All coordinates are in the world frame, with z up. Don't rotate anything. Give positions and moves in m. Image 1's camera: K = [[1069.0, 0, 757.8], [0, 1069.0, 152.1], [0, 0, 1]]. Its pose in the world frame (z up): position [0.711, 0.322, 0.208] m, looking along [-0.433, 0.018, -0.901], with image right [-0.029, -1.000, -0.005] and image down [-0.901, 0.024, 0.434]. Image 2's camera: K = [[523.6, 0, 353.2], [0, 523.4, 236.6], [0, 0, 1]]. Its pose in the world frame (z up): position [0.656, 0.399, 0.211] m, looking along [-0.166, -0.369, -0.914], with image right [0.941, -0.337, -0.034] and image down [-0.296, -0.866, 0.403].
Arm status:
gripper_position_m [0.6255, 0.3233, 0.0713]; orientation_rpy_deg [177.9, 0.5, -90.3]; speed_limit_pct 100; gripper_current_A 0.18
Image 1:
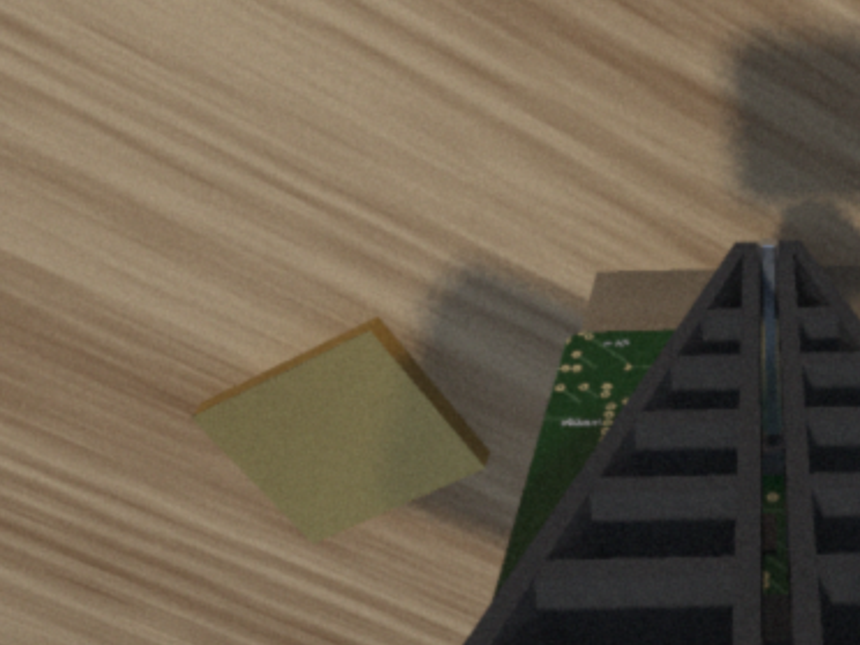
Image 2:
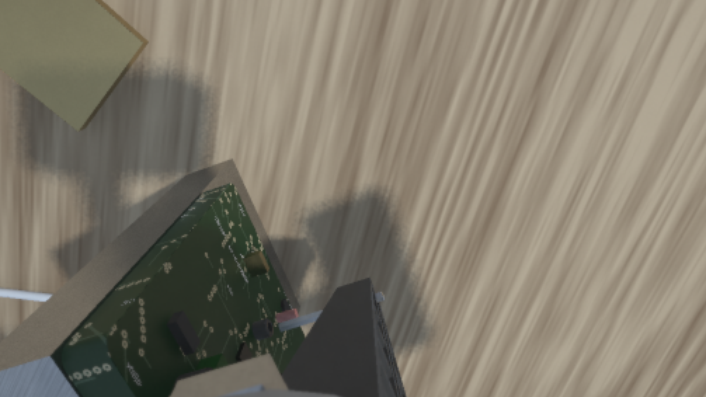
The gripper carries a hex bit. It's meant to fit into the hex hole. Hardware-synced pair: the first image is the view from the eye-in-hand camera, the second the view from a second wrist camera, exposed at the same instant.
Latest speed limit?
100%

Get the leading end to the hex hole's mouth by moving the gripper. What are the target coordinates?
[0.6219, 0.3233, 0.0694]
